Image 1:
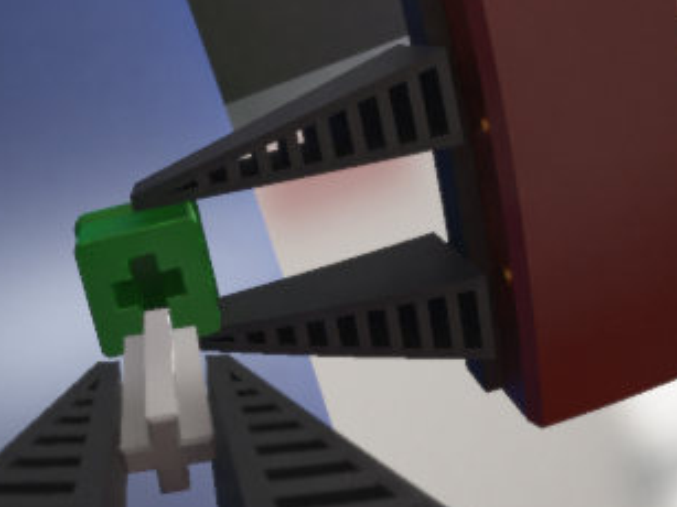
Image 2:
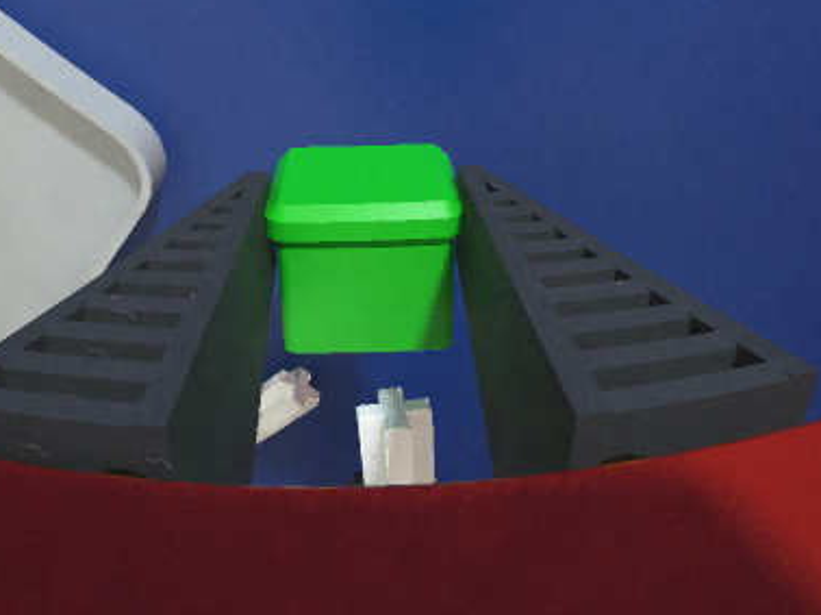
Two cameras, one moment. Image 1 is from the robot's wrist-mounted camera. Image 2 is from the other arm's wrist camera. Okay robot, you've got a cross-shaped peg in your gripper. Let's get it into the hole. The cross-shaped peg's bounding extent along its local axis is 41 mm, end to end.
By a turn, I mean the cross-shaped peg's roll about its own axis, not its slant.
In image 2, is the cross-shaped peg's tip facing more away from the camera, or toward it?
Toward
